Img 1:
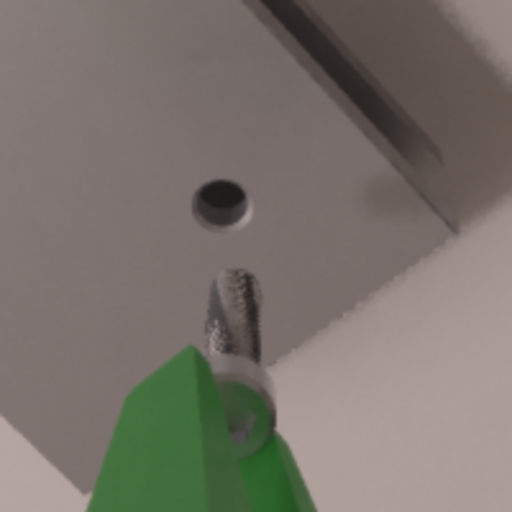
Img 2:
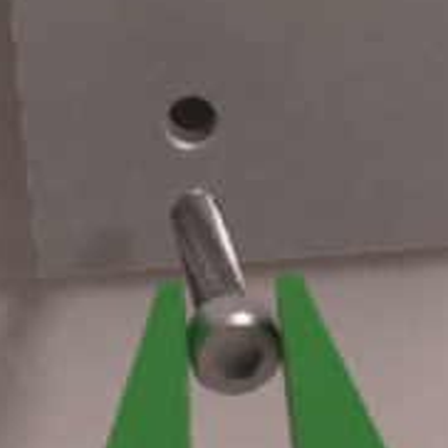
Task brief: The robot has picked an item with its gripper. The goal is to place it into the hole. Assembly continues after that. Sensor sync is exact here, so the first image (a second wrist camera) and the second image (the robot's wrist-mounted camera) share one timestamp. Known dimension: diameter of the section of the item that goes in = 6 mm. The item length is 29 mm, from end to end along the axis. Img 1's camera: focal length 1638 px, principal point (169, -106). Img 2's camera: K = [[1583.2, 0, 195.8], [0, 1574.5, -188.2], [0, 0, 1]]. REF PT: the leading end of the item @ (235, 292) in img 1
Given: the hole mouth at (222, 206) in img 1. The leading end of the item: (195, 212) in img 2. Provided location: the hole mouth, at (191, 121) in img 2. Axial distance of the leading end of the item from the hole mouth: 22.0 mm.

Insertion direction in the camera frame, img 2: [-0.01, -0.18, 0.98]
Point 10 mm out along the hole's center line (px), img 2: (192, 151)
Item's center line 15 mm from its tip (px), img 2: (215, 281)
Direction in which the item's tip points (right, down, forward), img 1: [0.07, -0.18, 0.98]
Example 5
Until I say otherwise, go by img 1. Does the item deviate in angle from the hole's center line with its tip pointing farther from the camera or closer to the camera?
Farther
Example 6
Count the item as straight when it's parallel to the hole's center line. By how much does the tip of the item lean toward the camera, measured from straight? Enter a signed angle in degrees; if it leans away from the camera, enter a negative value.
-8.7°
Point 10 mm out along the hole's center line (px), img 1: (220, 248)
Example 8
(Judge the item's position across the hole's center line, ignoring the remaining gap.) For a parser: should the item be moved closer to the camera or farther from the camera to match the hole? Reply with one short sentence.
It should be moved farther from the camera.
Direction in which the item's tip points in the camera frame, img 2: [-0.14, -0.25, 0.96]
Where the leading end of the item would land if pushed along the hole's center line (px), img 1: (237, 195)
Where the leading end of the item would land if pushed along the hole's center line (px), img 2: (193, 140)
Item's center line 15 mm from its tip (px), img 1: (232, 352)
